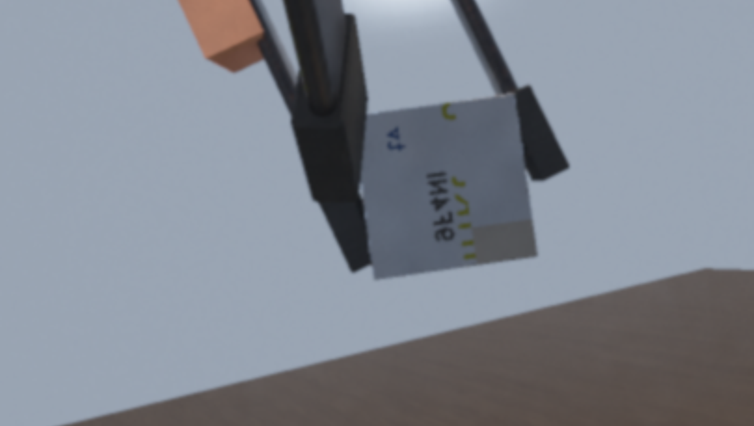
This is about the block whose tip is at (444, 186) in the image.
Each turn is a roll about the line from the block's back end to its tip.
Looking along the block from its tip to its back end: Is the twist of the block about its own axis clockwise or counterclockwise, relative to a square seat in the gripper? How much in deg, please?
18 degrees clockwise
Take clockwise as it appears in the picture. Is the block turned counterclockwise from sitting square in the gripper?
No
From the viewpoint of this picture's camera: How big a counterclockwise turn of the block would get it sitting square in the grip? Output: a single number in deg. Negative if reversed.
18
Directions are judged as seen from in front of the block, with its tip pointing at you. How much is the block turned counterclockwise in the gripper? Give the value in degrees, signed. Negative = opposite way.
-18
